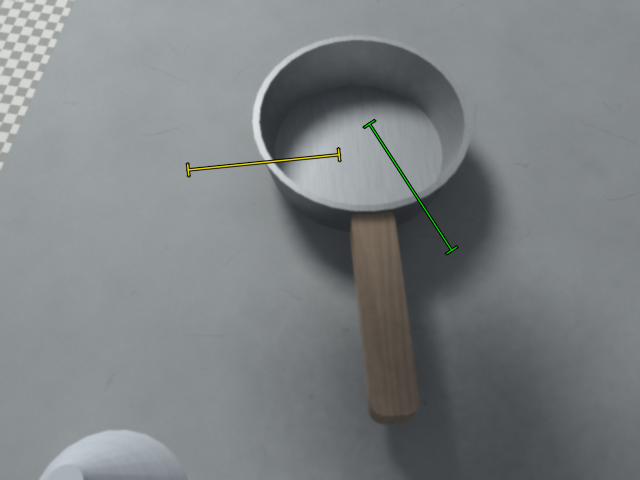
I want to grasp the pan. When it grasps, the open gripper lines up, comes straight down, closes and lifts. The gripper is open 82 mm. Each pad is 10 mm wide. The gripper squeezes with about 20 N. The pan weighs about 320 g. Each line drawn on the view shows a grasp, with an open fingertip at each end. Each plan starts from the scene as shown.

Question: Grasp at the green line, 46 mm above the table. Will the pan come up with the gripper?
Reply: No.

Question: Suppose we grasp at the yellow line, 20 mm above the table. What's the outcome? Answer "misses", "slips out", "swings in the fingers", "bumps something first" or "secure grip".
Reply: swings in the fingers
